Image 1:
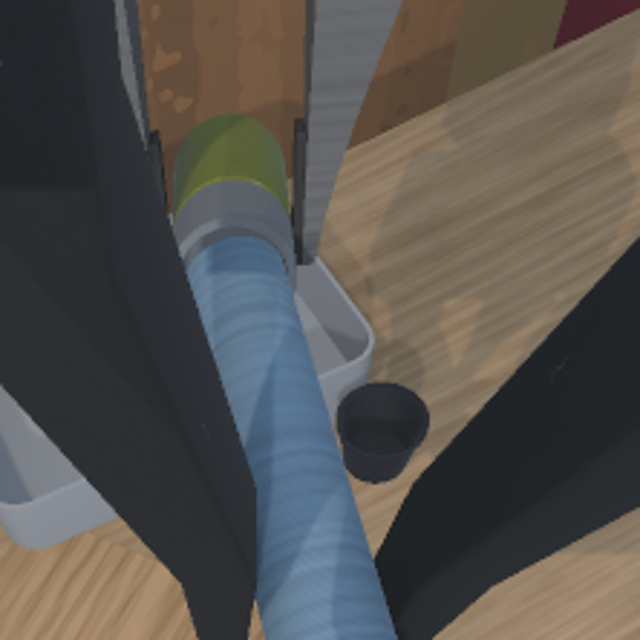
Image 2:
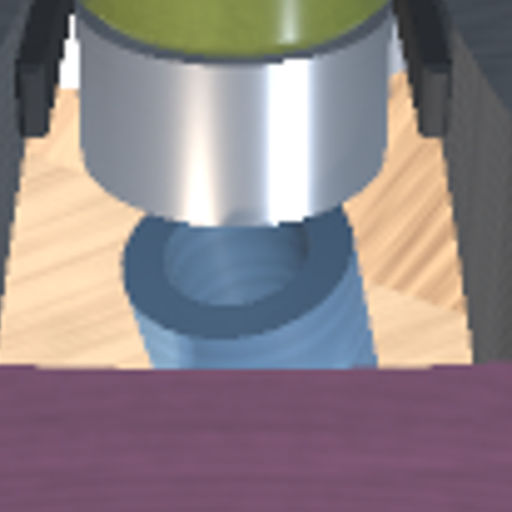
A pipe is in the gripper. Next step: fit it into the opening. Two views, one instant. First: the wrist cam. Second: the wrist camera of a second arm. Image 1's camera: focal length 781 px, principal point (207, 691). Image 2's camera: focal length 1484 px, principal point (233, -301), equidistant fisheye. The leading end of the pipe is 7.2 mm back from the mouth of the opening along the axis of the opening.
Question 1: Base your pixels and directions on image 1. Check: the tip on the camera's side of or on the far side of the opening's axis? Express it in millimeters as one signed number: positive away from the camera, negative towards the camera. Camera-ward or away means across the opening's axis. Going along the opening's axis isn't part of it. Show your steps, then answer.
Image 1: tip at (233, 283), opening at (232, 284)
Image 2: tip at (236, 250), opening at (233, 145)
Let g be the gap along the axis, d the offset away from image 1's camera, and s the offset to the right in image 1
s ≈ 0.1 mm
In image 1 it looks -0.2 mm out along the axis: 0.5 g + 0.87 d = -0.2
In image 2 it looks 8.4 mm out along the axis: 0.87 g - 0.49 d - 0.01 s = 8.4
Solving: g = 7.2 mm, d = -4.4 mm
Answer: -4.4

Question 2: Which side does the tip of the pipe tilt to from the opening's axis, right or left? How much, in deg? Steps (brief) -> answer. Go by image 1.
Tip at (233, 283)
50 mm back along its center line: (298, 523)
If it were straight, that would be at (239, 480)
The difference has a component of 59.9 px right
At about 6.74 px/mm, that's 59.9 / 6.74 = 8.9 mm
Its back end leans asin(8.9 / 50) = 10° that way, so its tip points left
Answer: 10° left

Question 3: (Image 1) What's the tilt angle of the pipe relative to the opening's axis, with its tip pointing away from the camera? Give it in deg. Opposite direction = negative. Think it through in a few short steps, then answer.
If it were straight, the pipe would be seen about 30° from end-on
It's seen about 44° from end-on
Its back end leans 44 - 30 = 14° away from the camera, so its tip points towards the camera
Answer: -14
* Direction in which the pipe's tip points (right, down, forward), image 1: [-0.19, -0.92, 0.34]
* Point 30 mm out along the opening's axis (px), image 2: (233, 431)
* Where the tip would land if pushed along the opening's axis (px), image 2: (236, 173)
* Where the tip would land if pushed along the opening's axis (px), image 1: (232, 260)
